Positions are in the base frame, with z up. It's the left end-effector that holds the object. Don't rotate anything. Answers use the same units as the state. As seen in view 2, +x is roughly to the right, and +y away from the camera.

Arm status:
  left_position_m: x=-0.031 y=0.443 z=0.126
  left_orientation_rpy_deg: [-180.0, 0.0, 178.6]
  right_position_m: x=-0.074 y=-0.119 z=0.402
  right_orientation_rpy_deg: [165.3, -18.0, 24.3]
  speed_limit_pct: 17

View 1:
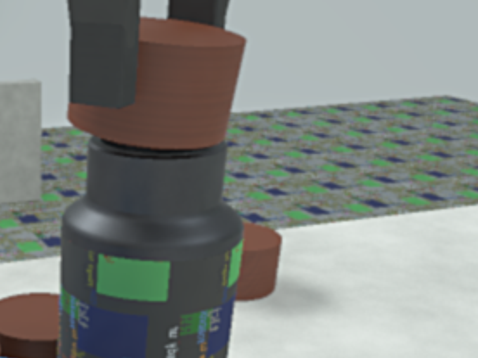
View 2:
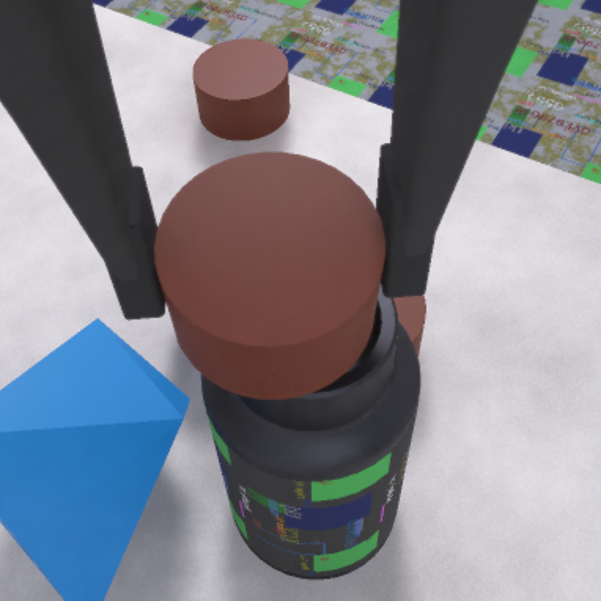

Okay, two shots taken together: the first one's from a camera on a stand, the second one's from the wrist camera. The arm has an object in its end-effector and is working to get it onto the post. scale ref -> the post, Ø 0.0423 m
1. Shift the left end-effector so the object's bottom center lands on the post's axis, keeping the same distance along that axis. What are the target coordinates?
x=-0.023 y=0.442 z=0.126
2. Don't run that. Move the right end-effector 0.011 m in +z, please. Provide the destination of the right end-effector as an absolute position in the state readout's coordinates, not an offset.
x=-0.074 y=-0.119 z=0.413
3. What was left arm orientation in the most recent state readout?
[-180.0, 0.0, 178.6]
